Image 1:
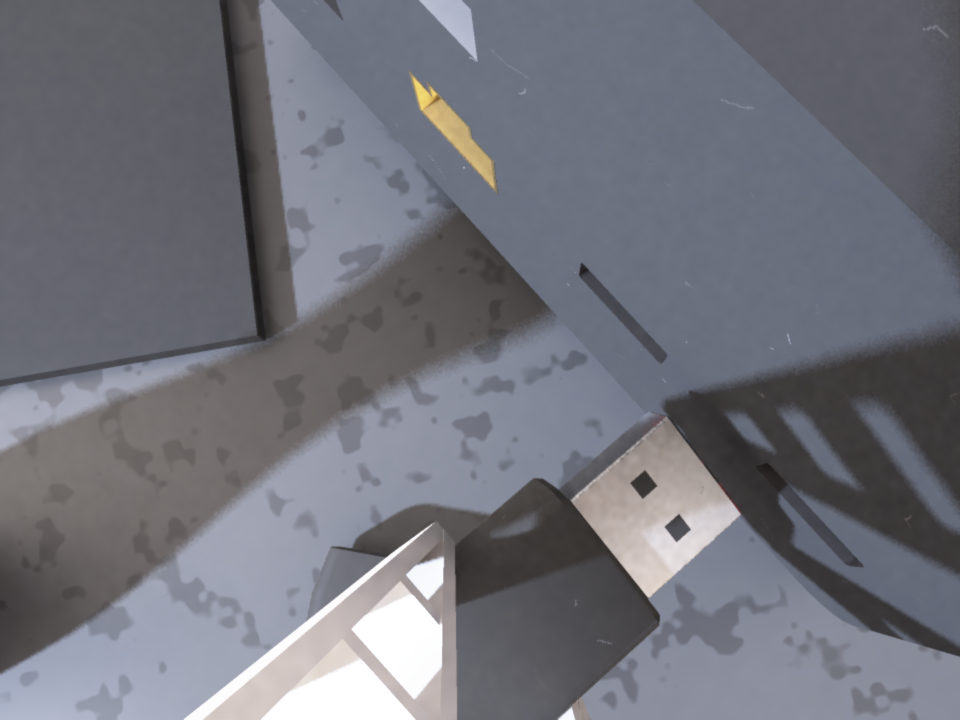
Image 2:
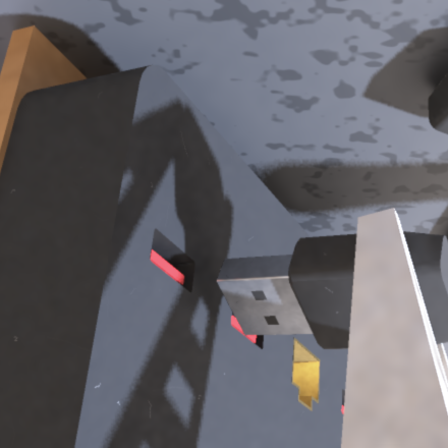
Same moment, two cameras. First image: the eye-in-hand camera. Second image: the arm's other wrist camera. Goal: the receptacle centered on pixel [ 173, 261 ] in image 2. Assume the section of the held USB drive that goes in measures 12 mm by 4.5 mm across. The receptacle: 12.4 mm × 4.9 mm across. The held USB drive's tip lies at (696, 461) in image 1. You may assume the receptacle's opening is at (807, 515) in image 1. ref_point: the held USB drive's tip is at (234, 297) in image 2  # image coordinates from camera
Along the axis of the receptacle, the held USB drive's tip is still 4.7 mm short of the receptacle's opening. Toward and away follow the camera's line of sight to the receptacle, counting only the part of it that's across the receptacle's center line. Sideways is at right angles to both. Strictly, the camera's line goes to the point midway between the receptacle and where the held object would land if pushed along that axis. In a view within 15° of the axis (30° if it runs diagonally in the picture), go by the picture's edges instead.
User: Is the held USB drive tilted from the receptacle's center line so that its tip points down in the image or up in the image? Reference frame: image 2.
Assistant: up
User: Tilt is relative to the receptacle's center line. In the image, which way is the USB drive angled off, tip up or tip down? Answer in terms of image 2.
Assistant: Tip up
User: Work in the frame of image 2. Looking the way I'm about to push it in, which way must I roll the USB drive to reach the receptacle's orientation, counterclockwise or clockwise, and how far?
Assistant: Counterclockwise, 21°.
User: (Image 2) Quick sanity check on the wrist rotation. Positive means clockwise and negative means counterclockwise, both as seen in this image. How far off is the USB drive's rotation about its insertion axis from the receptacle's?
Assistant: 21°
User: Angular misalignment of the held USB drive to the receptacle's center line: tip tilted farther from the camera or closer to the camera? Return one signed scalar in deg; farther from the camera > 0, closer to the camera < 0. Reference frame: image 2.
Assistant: 1
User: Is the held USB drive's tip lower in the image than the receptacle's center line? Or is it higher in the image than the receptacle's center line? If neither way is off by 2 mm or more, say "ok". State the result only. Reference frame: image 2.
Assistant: lower
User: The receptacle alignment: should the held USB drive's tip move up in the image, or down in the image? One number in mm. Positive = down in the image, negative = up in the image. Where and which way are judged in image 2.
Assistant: -6.0
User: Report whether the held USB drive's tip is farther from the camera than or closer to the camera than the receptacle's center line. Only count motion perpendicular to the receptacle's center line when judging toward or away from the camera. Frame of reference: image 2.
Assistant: farther
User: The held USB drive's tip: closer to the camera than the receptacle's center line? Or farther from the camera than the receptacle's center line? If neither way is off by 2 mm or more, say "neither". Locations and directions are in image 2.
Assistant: farther
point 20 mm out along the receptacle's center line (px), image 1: (648, 658)
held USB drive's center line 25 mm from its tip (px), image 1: (491, 642)
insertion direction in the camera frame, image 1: [0.76, -0.64, 0.08]
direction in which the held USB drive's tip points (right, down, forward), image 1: [0.76, -0.63, 0.13]
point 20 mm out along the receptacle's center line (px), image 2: (304, 246)
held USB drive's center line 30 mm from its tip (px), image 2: (434, 288)
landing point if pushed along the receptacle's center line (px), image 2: (205, 300)
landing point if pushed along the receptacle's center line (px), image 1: (733, 428)
